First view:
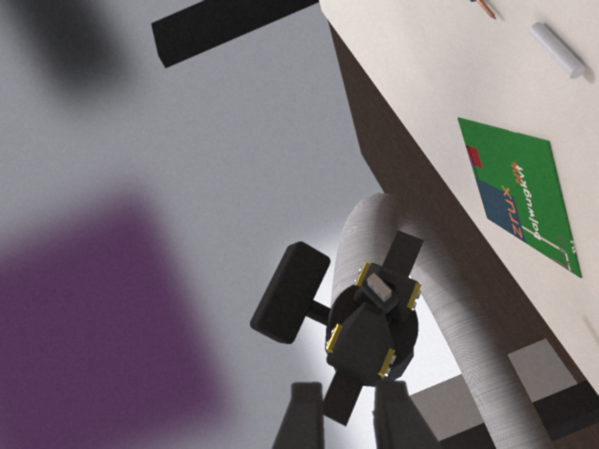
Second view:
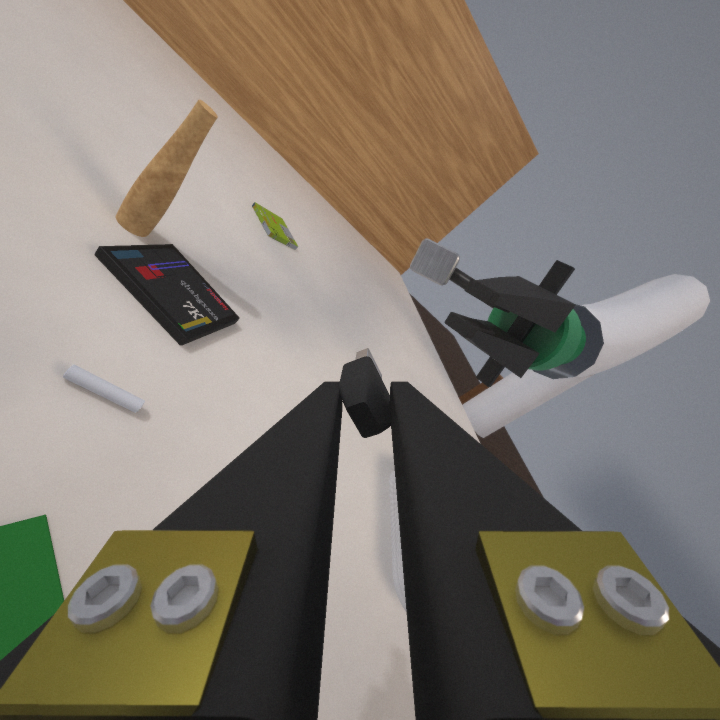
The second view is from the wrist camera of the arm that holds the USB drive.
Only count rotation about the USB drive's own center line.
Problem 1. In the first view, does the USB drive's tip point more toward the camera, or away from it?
toward
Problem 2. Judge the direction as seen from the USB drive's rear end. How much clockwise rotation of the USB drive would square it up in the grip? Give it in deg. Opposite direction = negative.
24.3
